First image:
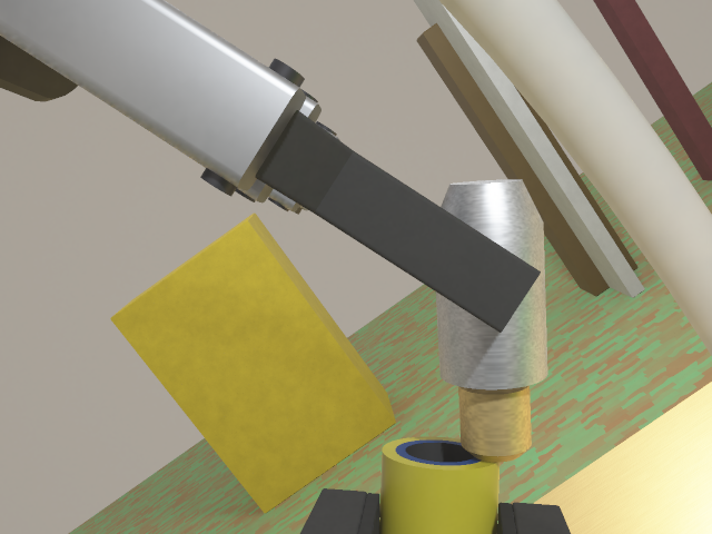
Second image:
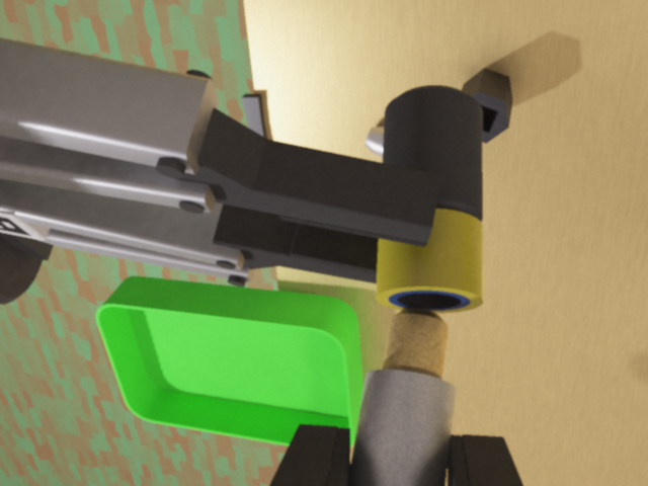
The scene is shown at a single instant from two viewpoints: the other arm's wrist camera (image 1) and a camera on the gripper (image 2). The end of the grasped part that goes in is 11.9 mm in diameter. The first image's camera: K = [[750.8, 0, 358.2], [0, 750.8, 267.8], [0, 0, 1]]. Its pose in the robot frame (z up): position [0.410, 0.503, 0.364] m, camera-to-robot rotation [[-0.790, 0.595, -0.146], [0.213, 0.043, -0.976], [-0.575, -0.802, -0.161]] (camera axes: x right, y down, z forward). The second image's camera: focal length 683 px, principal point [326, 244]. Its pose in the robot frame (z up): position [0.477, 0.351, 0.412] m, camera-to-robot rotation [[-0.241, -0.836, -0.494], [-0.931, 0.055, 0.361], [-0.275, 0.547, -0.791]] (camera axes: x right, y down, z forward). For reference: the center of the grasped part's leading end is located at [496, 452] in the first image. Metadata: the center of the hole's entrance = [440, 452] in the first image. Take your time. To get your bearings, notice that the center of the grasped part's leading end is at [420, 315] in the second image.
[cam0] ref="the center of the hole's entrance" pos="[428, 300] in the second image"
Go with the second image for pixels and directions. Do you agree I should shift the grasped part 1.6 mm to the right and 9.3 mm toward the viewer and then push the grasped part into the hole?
No. Tilt the grasped part's back end 6° to the right and 5° away from the viewer, pivoting on its tip. Then make that move, and push it straight in.
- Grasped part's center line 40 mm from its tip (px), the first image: [487, 218]
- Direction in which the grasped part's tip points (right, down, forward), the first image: [0.06, 0.99, 0.15]
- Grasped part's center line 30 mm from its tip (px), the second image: [398, 466]
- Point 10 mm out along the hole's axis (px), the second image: [427, 352]
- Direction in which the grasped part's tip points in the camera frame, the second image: [0.19, -0.90, 0.39]
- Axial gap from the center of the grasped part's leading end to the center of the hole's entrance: 0.8 mm
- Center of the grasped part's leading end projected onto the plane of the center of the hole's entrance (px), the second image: [420, 312]
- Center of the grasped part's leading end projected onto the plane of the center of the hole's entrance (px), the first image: [496, 456]
